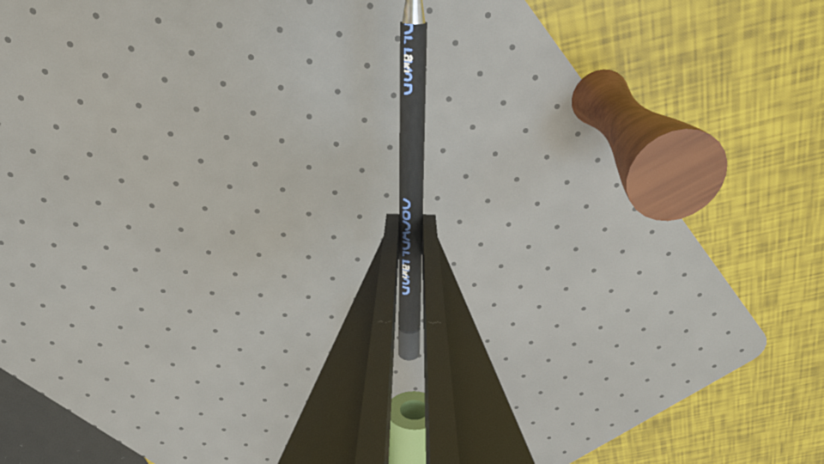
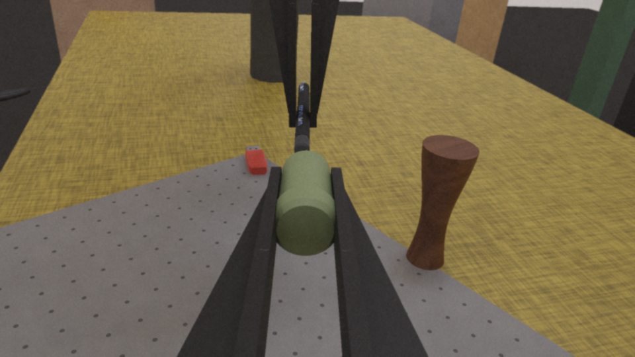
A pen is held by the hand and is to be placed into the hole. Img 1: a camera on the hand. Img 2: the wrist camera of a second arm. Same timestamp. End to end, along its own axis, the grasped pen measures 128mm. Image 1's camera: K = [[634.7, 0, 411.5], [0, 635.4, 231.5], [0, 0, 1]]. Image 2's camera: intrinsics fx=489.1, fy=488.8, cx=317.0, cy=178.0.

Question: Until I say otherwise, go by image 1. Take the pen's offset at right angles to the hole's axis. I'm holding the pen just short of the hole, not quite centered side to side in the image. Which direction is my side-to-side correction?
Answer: Rightward.
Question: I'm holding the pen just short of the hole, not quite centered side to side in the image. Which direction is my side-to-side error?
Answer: Leftward.
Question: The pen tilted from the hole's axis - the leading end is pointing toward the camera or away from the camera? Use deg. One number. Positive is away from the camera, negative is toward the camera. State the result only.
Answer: 0
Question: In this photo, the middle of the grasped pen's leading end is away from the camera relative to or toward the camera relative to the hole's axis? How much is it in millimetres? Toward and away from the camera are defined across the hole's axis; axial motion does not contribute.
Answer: 0.0 mm
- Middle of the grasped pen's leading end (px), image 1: (409, 356)
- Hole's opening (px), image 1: (414, 409)
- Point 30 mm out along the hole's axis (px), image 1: (415, 341)
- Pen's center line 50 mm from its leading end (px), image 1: (410, 224)
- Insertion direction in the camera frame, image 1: [-0.01, 0.90, 0.44]
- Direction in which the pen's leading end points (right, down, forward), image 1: [-0.01, 0.90, 0.43]
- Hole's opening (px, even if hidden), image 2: (306, 172)
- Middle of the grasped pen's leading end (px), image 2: (301, 150)
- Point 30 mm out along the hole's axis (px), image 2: (306, 145)
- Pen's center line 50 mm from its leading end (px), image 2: (303, 116)
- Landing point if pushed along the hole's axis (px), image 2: (301, 172)
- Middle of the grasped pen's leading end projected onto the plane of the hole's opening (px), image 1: (408, 409)
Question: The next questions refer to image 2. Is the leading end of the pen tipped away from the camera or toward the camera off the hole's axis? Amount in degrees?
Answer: 0°
